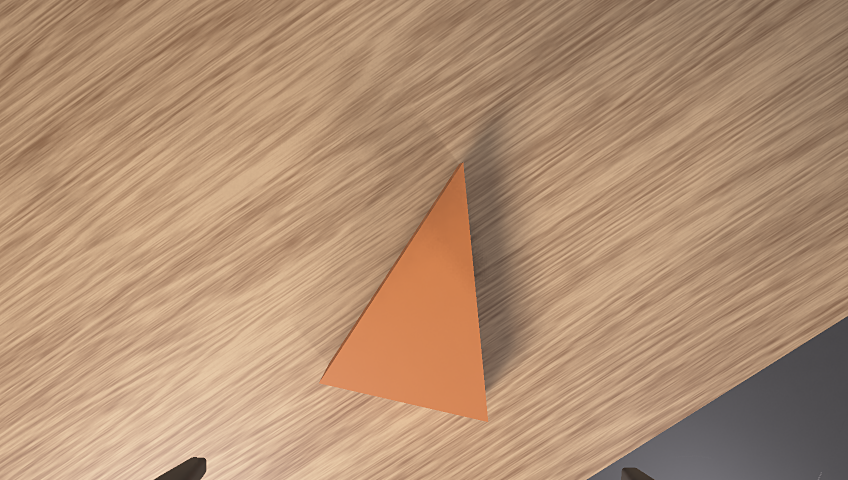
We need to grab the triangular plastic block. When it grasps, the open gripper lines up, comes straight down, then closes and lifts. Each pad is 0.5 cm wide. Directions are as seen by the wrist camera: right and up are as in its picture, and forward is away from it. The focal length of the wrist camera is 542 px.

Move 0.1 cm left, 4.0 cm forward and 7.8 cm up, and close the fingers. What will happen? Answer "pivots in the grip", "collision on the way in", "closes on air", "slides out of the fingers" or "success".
success

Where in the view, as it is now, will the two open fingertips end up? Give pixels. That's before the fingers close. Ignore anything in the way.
(251, 184) and (575, 193)

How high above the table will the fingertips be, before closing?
0.5 cm

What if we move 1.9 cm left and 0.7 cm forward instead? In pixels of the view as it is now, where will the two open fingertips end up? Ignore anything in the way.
(149, 454) and (544, 463)

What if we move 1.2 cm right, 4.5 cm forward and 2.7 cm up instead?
(293, 331) and (608, 339)
